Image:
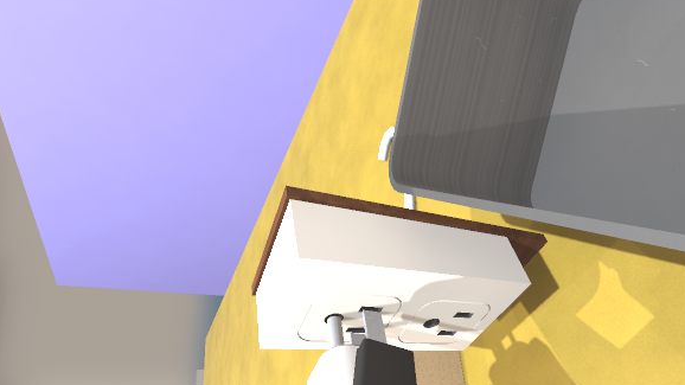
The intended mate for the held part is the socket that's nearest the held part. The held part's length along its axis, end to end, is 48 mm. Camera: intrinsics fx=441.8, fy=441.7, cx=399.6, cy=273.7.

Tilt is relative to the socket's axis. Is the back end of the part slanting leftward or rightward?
It slants leftward.

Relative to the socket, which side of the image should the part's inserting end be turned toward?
Left

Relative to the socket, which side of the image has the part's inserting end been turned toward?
Right

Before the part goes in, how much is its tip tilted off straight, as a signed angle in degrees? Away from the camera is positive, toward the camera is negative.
+6°

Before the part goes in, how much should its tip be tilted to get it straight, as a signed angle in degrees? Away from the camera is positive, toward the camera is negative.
-6°
